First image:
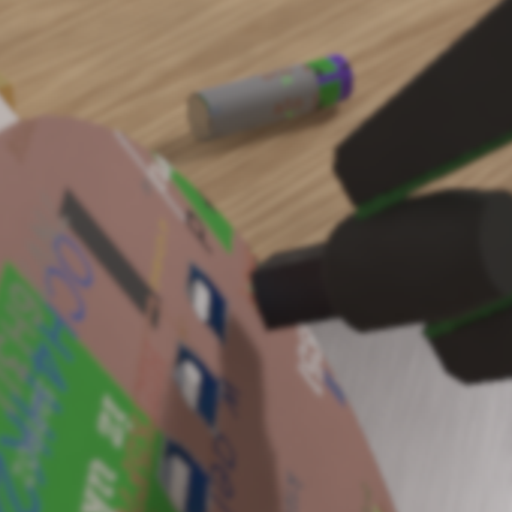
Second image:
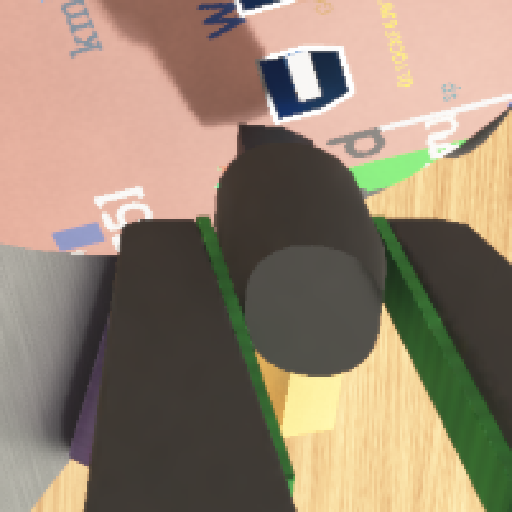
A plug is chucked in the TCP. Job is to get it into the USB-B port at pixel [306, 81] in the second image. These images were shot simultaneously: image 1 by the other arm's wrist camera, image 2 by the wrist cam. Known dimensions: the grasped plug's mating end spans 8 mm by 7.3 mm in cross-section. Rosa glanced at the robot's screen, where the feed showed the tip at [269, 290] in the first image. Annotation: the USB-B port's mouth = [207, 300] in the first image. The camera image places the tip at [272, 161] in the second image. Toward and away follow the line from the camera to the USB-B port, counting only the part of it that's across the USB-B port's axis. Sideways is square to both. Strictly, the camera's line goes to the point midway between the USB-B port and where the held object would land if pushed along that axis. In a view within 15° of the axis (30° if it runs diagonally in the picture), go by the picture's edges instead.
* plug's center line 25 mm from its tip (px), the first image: [464, 250]
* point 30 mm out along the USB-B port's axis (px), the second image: [402, 312]
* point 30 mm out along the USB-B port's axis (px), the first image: [450, 175]
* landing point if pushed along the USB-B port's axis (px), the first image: [236, 307]

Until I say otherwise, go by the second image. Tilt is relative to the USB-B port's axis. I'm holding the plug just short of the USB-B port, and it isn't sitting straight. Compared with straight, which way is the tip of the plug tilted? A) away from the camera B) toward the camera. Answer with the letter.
A

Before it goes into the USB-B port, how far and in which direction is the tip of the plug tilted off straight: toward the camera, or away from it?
21° away from the camera
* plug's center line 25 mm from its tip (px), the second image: [304, 282]

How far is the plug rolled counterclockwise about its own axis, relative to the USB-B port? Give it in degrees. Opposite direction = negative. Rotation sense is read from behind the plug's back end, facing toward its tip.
-20

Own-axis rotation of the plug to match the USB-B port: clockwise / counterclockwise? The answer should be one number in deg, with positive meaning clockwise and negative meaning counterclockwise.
-20

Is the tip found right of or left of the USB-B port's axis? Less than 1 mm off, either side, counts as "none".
left

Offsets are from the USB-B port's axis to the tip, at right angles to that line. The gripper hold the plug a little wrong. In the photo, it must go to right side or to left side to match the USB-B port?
Right side

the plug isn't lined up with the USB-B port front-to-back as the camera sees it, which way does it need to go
forward, toward the camera

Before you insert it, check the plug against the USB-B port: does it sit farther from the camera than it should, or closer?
Farther
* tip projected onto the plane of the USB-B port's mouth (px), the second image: [262, 131]

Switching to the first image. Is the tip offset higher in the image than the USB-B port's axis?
no

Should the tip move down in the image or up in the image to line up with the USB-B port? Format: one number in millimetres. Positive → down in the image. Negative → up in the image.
-2.3

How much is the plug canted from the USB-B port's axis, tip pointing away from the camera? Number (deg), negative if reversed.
17

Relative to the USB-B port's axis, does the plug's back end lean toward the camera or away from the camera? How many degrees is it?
toward, 17 deg
